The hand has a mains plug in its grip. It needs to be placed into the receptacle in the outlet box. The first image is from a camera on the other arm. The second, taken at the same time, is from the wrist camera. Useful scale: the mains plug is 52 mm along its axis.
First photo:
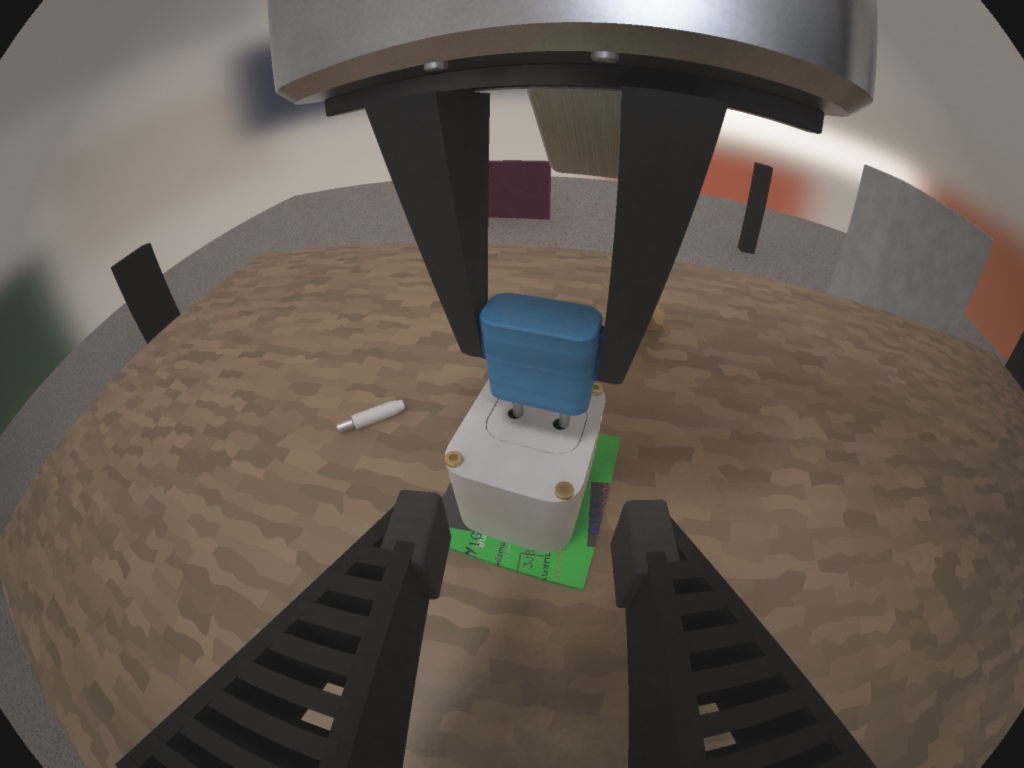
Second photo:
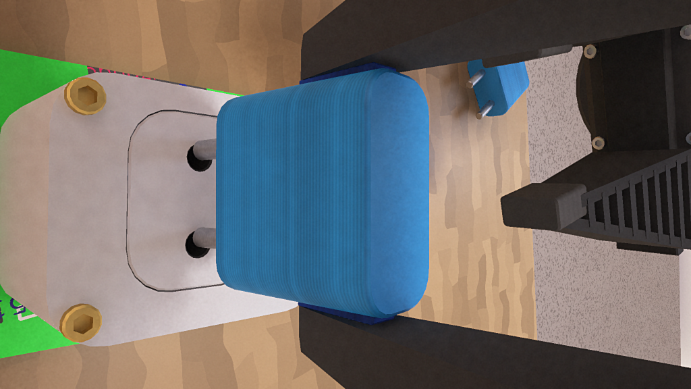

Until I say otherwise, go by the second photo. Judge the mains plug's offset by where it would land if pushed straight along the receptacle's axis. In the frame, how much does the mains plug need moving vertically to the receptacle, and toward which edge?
1.6 mm, toward the bottom edge

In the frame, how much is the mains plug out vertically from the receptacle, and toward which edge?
1.6 mm, toward the top edge

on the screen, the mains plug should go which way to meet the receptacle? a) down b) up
a

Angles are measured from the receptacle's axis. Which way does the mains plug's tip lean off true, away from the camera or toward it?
Toward

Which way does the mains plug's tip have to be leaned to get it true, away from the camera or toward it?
Away

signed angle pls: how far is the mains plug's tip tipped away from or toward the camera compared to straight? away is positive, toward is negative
-6°
